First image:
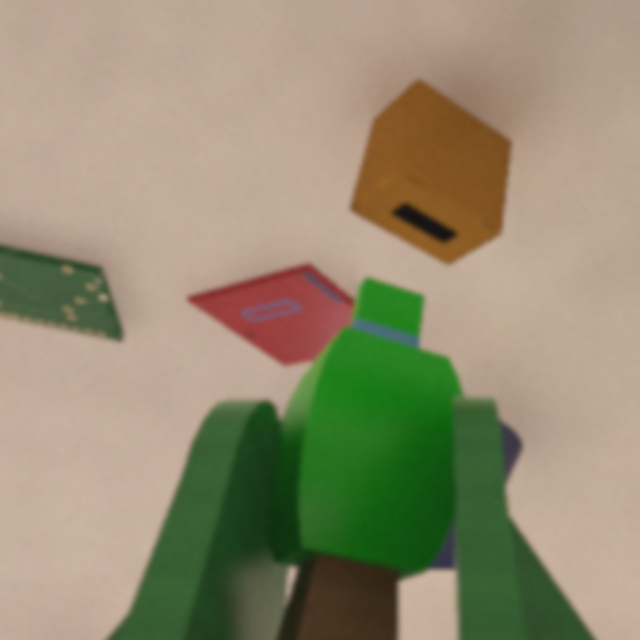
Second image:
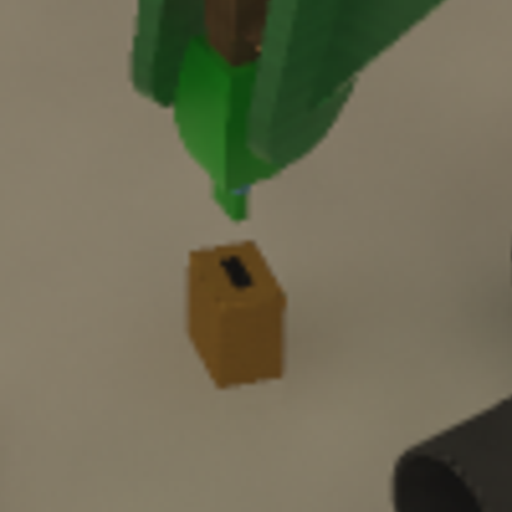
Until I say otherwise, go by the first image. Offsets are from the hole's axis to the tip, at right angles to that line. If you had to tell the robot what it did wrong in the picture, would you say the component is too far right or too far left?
I'd say it's too far left.
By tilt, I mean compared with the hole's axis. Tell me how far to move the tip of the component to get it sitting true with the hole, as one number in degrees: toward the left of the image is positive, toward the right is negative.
-2.3°
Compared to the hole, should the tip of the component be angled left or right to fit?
Right.
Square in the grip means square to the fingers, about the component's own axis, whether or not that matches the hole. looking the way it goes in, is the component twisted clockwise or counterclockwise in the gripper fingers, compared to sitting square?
clockwise
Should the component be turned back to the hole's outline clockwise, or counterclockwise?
clockwise
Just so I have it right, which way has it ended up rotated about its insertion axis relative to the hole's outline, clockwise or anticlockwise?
Anticlockwise
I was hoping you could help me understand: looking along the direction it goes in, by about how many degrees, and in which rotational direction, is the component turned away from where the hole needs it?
11.8° counterclockwise
